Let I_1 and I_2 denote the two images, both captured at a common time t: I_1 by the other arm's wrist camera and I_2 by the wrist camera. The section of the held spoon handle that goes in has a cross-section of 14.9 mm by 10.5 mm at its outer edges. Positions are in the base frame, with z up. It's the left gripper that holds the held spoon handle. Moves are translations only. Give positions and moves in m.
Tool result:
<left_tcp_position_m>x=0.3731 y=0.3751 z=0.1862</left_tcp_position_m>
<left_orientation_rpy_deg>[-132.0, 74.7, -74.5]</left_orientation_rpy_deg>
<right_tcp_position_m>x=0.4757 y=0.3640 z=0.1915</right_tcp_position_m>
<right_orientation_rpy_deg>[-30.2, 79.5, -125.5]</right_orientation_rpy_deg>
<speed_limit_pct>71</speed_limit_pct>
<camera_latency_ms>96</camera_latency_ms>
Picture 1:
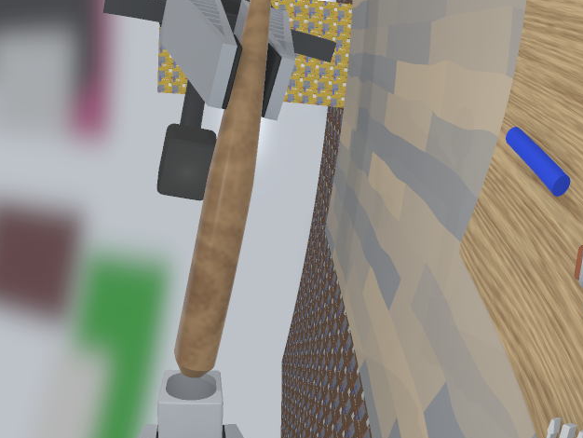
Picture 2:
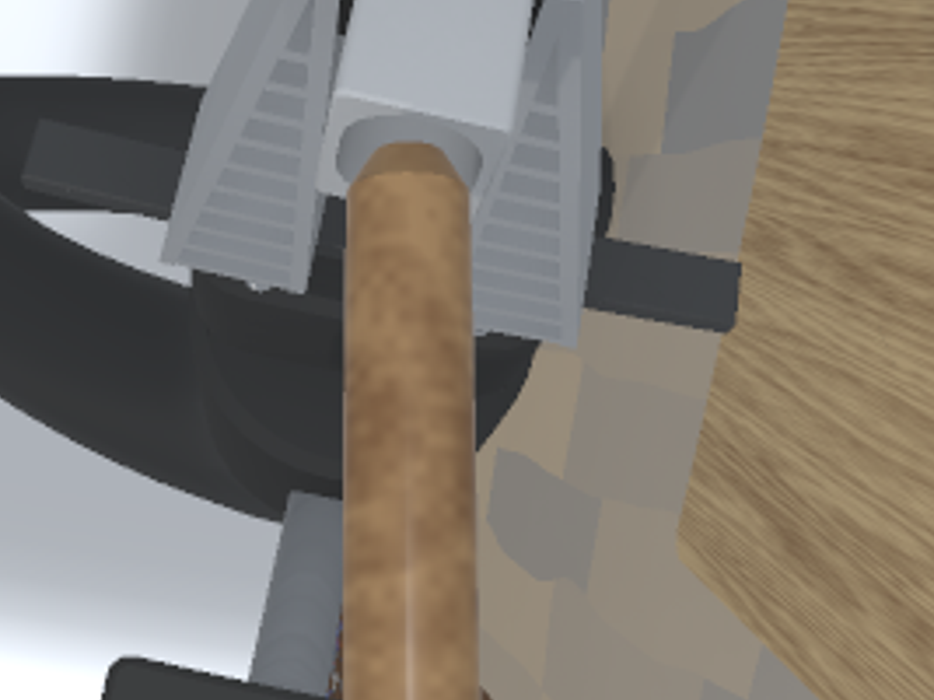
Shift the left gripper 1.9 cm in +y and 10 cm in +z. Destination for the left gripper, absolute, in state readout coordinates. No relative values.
x=0.3731 y=0.3941 z=0.2862
